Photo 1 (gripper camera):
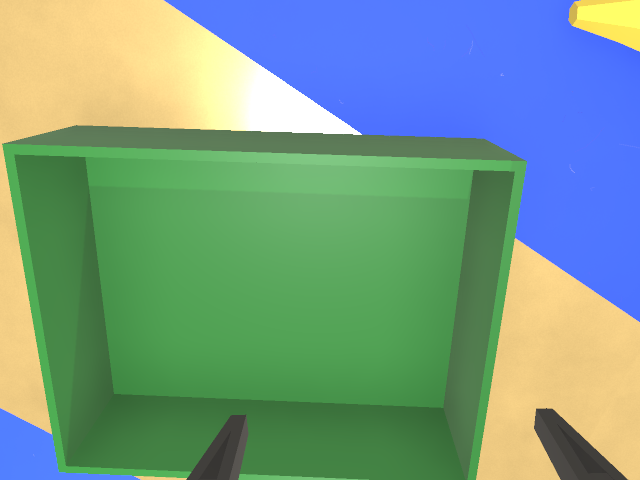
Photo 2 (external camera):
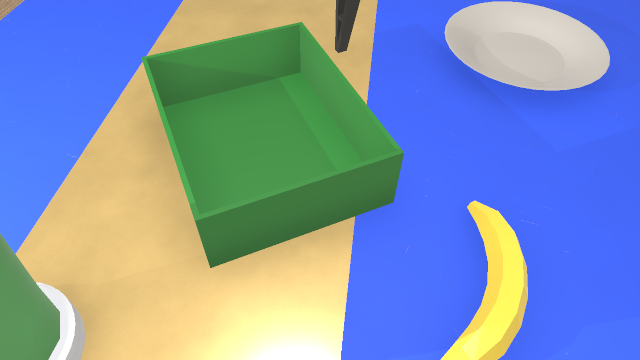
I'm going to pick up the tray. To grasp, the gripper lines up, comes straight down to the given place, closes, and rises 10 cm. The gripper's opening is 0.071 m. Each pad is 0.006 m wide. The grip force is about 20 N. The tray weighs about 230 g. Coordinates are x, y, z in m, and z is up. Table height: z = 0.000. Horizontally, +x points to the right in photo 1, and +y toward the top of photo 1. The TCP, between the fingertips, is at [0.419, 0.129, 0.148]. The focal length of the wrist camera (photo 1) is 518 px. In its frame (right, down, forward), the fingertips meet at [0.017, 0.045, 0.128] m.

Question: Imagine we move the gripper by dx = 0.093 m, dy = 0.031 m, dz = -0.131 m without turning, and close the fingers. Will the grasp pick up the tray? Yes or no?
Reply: No

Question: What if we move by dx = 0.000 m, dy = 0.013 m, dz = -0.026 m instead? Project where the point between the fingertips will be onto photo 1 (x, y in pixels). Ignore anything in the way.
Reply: [382, 323]

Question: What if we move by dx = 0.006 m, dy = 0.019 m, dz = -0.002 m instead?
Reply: [418, 351]
